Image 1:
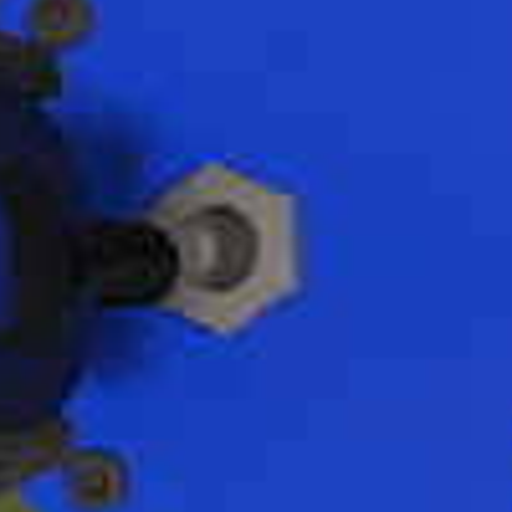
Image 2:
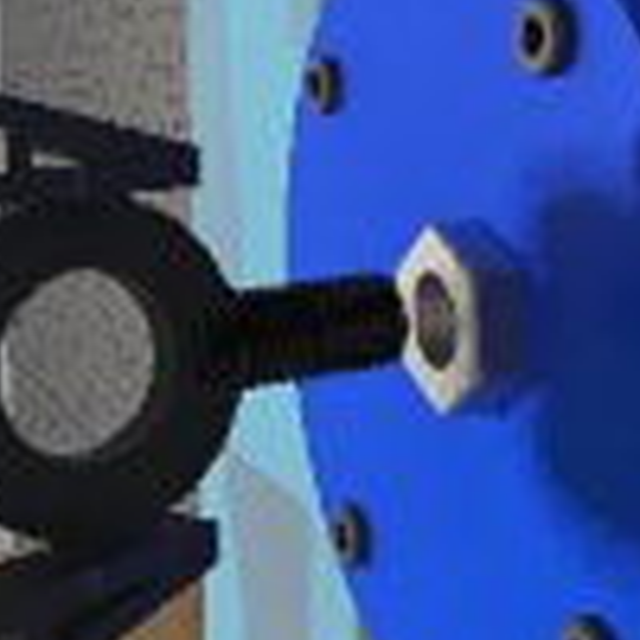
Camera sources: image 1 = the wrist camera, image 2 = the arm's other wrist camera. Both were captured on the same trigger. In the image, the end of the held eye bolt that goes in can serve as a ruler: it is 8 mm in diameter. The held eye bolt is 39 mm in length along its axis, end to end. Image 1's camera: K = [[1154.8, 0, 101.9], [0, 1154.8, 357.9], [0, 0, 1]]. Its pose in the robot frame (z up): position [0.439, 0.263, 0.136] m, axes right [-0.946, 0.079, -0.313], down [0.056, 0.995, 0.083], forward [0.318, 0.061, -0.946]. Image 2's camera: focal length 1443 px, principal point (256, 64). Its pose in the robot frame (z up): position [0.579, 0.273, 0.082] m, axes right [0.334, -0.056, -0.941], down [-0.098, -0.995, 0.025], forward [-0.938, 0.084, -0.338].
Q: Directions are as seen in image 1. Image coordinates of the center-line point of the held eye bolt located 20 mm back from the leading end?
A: (38, 261)
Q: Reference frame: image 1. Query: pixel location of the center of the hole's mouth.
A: (215, 248)
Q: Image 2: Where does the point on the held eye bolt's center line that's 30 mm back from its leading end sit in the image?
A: (35, 369)
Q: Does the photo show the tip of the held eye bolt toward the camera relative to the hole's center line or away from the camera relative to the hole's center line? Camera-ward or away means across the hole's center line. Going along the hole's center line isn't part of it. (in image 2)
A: Toward
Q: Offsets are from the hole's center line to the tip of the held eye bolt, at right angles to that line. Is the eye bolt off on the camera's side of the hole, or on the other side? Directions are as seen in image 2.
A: the camera's side
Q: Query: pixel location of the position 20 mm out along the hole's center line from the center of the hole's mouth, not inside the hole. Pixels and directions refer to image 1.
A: (160, 247)
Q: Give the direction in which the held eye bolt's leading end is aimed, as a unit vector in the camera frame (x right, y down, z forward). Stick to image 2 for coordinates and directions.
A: [0.89, -0.04, 0.46]
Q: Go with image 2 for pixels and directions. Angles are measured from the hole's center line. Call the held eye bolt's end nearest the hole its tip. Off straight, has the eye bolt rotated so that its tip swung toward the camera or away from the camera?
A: Away from the camera
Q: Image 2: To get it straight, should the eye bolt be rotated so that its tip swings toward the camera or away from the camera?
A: Toward the camera
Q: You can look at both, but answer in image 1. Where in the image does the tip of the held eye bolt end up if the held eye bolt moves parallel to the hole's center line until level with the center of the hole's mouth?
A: (163, 264)
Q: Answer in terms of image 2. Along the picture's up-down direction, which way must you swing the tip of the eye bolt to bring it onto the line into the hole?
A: Downward
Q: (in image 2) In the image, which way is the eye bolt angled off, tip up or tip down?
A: Tip up
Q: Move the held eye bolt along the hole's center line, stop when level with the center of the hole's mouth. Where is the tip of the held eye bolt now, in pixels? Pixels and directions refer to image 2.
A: (461, 311)
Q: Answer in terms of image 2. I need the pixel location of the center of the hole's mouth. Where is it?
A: (434, 320)
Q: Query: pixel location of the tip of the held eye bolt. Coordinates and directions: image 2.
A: (384, 318)
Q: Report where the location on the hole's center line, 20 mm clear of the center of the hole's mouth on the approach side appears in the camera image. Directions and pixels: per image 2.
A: (216, 340)
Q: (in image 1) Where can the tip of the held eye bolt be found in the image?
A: (143, 265)
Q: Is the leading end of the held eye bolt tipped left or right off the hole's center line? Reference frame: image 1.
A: Right
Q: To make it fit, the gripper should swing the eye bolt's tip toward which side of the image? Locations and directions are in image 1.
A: Left
